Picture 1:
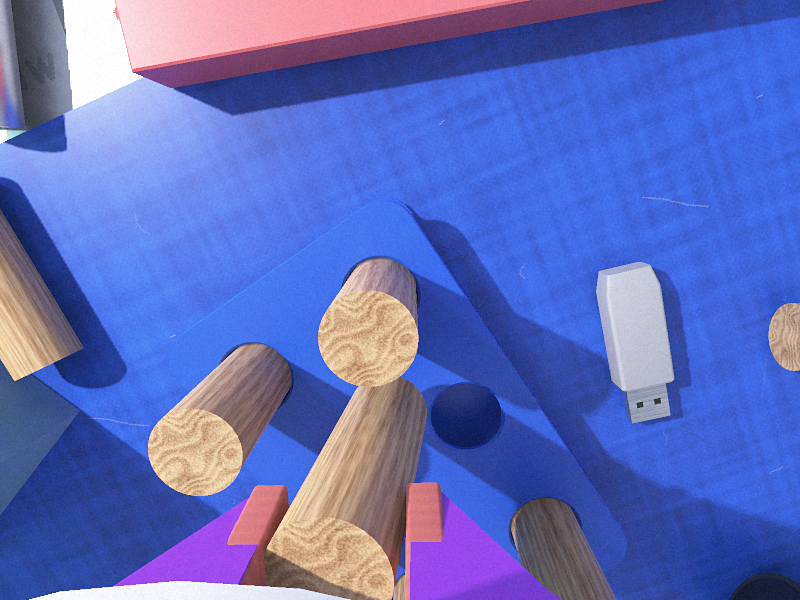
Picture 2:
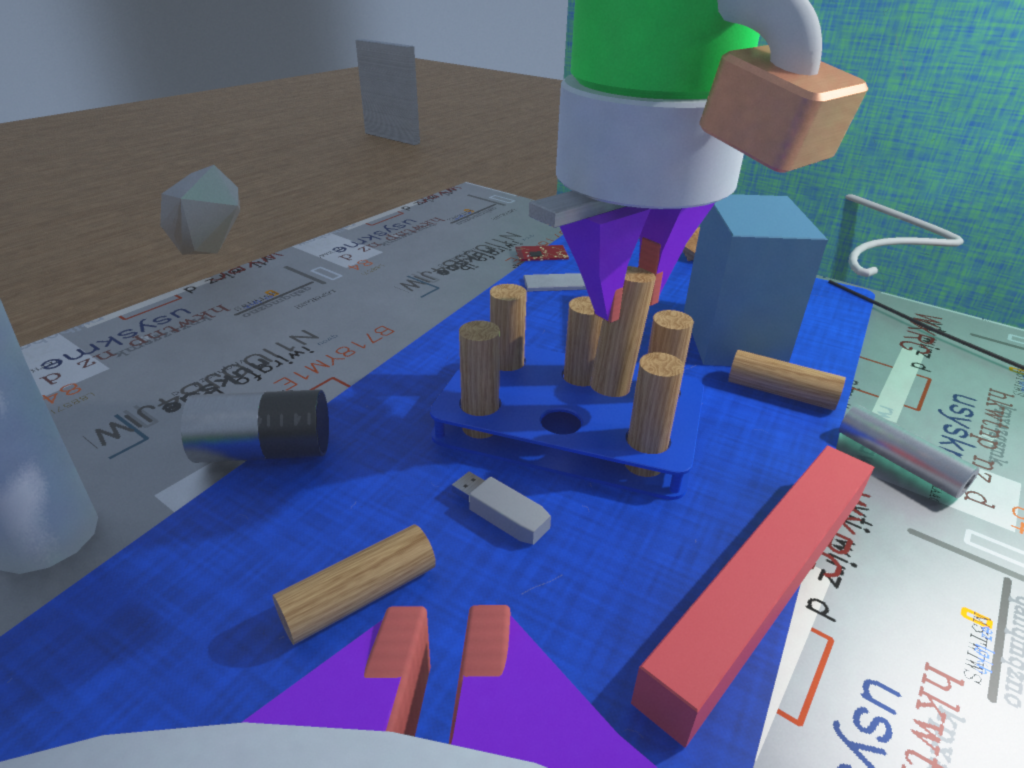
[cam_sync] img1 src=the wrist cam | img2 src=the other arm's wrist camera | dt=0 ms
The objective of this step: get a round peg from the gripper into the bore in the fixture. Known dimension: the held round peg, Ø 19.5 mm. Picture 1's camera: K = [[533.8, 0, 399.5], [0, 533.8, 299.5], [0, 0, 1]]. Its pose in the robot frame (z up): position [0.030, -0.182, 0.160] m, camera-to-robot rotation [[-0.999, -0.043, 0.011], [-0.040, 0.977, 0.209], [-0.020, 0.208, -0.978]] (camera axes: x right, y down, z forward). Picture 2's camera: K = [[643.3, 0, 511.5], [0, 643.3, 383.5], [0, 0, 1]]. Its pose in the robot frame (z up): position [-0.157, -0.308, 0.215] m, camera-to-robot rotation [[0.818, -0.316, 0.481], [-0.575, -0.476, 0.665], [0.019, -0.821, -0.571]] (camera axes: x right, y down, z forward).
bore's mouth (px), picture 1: [466, 417]
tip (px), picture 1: [388, 411]
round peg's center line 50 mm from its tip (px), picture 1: [341, 538]
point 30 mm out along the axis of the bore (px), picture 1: [479, 473]
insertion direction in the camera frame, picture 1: [0.02, -0.21, 0.98]
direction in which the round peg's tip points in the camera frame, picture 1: [0.13, -0.21, 0.97]
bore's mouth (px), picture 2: [561, 420]
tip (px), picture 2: [609, 386]
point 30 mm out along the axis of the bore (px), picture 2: [565, 370]
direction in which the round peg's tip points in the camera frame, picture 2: [-0.11, 0.85, 0.51]
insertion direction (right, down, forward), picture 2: [-0.02, 0.82, 0.57]
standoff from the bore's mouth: 17 mm
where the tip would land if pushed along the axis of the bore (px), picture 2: [606, 414]
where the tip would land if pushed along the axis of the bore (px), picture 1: [390, 385]

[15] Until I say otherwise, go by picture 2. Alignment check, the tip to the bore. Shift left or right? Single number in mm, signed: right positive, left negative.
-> -22

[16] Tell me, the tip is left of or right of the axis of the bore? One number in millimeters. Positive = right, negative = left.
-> 22

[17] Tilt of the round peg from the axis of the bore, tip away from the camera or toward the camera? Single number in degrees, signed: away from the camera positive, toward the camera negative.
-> -5

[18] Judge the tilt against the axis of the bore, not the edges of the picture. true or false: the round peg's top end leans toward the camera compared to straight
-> false

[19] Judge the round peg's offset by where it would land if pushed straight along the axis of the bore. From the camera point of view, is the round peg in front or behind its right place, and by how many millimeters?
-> Behind, 9 mm

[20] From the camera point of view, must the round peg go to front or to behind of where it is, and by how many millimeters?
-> To front, 9 mm

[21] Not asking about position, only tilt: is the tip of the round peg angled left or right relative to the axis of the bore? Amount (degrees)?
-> left, 4°
